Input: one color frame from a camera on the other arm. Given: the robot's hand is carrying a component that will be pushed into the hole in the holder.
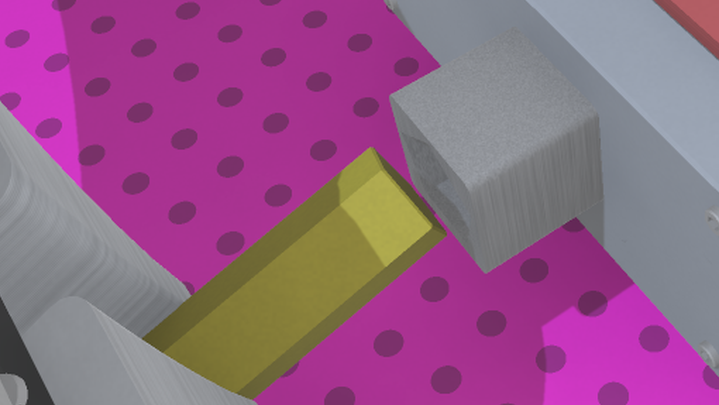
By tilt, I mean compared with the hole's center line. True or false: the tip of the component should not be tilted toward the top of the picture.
True

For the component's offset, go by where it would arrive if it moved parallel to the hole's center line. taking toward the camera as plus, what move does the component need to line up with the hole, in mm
-2 mm

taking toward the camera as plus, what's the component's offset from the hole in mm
+2 mm

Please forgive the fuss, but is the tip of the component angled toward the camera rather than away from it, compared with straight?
Yes

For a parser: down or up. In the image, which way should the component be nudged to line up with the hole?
down

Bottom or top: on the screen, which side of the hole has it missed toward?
top

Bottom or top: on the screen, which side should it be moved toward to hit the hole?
bottom
